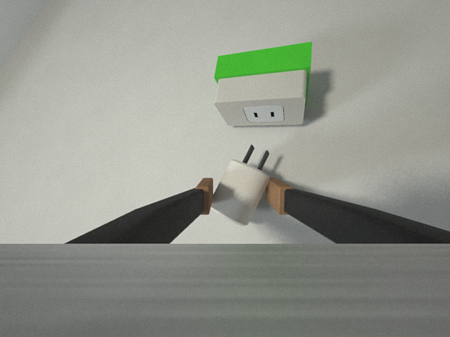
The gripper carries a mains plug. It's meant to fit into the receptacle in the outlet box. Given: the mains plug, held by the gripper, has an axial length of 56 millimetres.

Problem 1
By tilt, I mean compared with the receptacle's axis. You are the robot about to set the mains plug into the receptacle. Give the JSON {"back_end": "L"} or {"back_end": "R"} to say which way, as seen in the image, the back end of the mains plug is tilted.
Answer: {"back_end": "L"}
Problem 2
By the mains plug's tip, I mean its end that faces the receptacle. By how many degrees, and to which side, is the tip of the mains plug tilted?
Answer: 20° to the right
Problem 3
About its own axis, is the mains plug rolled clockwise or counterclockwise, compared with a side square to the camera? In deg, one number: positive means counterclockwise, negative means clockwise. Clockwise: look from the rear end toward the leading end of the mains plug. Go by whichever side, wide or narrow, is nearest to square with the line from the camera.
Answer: 20
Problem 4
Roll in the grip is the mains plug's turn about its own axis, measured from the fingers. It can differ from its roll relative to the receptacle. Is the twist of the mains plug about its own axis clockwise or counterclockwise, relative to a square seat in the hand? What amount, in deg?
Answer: 24° counterclockwise
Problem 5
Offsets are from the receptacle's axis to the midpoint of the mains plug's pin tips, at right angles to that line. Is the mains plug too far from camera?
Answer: Yes
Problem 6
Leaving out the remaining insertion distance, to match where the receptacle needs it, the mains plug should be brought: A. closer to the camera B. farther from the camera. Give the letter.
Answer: A
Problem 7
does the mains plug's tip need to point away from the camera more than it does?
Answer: yes
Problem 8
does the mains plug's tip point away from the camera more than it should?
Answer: no
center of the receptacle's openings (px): (264, 114)
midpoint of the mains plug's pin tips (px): (260, 148)
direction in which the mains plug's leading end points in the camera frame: [0.45, -0.89, 0.07]
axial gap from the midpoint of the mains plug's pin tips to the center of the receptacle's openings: 27.3 mm
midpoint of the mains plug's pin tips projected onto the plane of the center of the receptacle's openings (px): (263, 116)
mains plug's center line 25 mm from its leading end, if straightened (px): (256, 181)
